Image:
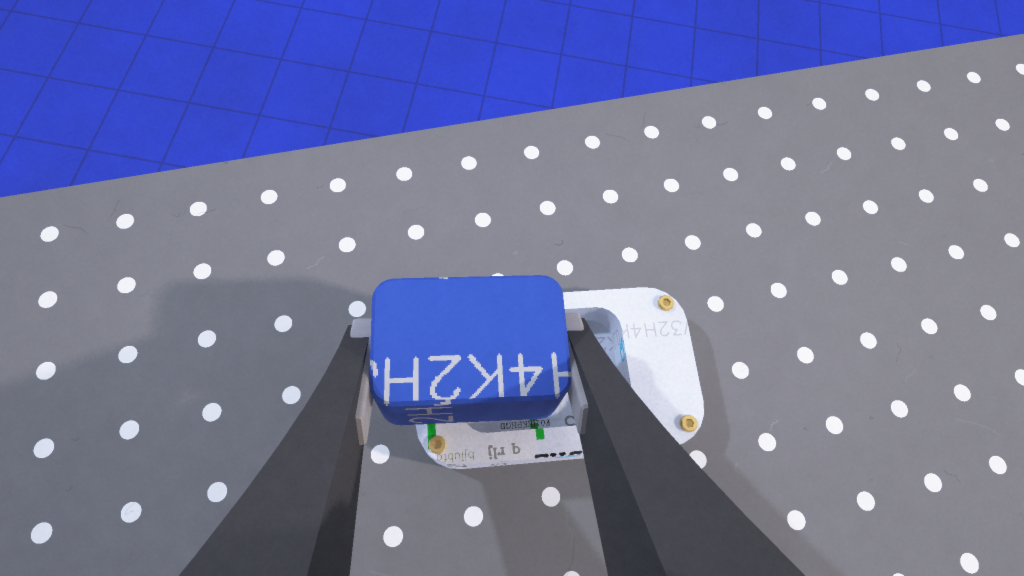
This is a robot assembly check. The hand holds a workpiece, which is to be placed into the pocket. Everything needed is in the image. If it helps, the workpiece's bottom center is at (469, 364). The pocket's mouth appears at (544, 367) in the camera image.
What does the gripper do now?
Swing the workpiece's rear end 3° toward the bottom of the picture, pivoting on its bottom. Shift the workpiece 20.5 mm right and 2.9 mm toward the top of the picture. Then guide it straight in.
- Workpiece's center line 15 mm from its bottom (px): (470, 345)
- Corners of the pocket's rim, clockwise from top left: (455, 316), (618, 305), (636, 420), (463, 434)
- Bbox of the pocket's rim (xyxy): [455, 305, 636, 434]
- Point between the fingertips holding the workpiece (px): (468, 328)
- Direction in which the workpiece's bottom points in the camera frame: [-0.08, 0.40, 0.91]
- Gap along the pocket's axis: 14.1 mm
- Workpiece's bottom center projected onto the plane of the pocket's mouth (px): (469, 376)
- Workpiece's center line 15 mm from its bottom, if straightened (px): (468, 348)
